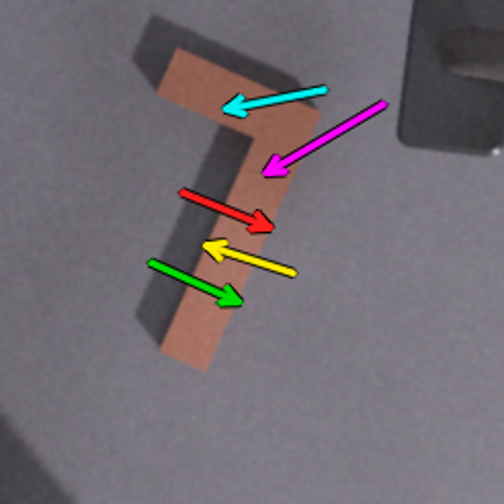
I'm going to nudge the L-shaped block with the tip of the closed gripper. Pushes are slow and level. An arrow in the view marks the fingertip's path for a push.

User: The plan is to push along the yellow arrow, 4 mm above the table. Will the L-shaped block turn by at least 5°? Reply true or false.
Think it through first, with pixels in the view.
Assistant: The push goes from (293, 273) to (206, 245).
In the view, it goes mostly left.
The center of mass is at (233, 193).
The push's line passes below the center of mass.
Pushing left, below the center of mass, turns it clockwise.
Answer: true
